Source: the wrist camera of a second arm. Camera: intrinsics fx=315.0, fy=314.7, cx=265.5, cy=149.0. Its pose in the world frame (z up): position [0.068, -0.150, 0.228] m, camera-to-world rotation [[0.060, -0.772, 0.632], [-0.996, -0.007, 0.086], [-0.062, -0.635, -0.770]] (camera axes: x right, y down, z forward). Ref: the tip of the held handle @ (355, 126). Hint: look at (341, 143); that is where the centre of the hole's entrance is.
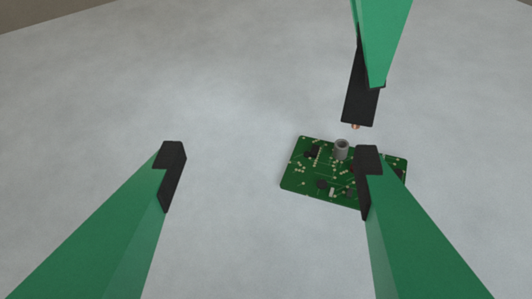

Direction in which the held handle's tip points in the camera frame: [0.06, 0.65, 0.76]

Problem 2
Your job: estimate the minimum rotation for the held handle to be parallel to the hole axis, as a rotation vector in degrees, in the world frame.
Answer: [0, -1, 0]

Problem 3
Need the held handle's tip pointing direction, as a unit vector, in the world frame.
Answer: [-0.02, 0.00, -1.00]

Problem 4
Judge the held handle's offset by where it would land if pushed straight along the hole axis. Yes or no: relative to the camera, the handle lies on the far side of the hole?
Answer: Yes
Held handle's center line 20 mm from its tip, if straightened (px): (360, 105)
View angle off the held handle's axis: 46°
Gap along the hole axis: 9 mm
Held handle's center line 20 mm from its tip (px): (360, 104)

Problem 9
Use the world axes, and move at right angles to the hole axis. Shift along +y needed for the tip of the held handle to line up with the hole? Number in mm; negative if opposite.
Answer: 9
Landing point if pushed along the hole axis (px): (353, 135)

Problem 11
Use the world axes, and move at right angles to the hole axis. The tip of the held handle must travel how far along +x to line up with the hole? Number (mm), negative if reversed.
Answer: -8
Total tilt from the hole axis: 1°
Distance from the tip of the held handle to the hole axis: 12 mm
